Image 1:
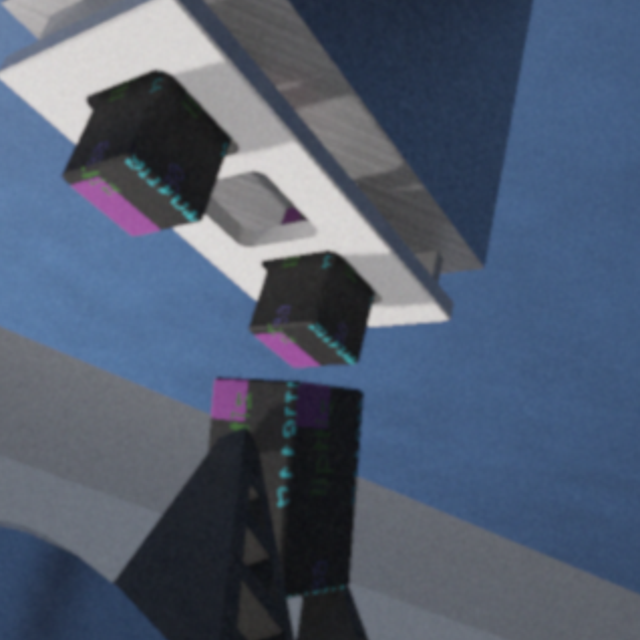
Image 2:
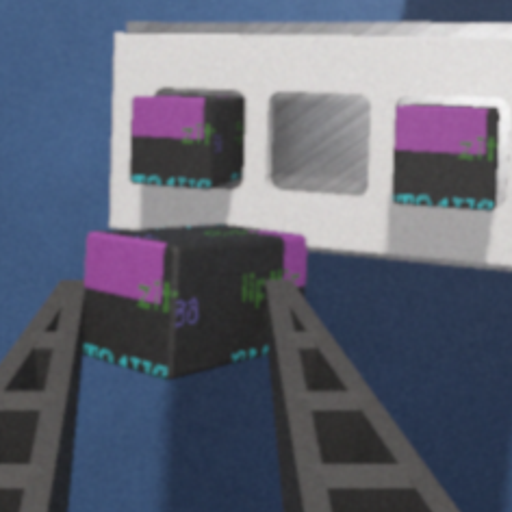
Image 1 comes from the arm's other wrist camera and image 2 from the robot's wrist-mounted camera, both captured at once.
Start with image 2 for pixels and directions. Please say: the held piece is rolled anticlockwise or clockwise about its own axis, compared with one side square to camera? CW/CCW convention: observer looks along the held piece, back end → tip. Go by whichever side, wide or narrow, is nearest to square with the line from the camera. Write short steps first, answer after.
Across its tip, its midline runs from (258, 333) to (263, 231)
Square to the camera, that would run from (269, 334) to (252, 231)
So it's rolled about 15° clockwise
Answer: Clockwise
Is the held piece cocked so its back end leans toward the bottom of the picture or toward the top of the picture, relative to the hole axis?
Up
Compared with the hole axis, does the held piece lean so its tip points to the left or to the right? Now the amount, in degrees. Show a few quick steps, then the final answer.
Tip at (260, 282)
20 mm back along its center line: (175, 295)
If it were straight, that would be at (222, 313)
The difference has a component of 50.1 px to the left
At about 6.94 px/mm, that's 50.1 / 6.94 = 7.2 mm
Its back end leans asin(7.2 / 20) = 21° that way, so its tip points to the right
Answer: 21 deg right
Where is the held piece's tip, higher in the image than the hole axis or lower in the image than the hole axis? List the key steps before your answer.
Tip at (260, 282), hole at (317, 144)
Gap along the axis ≈ 35.1 mm
Pushed straight in, it lands at (307, 244)
Its miss has a component of 100.5 px toward the bottom of the picture
Scale that way ≈ 5.13 px/mm
Offset = 100.5 / 5.13 = 19.6 mm
Answer: Lower
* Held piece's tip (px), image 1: (289, 383)
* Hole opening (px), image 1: (250, 212)
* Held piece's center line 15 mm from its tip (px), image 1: (281, 481)
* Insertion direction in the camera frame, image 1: [0.26, -0.88, 0.40]
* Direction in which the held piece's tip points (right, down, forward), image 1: [0.08, -0.99, 0.09]
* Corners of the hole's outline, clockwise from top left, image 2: (268, 90), (372, 93), (367, 200), (264, 192)
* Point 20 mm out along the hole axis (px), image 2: (293, 151)
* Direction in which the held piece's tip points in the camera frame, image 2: [0.67, 0.06, 0.74]
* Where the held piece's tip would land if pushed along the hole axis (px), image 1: (341, 198)
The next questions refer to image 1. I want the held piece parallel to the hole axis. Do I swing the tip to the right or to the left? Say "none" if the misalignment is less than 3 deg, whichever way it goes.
Right
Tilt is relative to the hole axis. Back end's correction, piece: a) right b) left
b
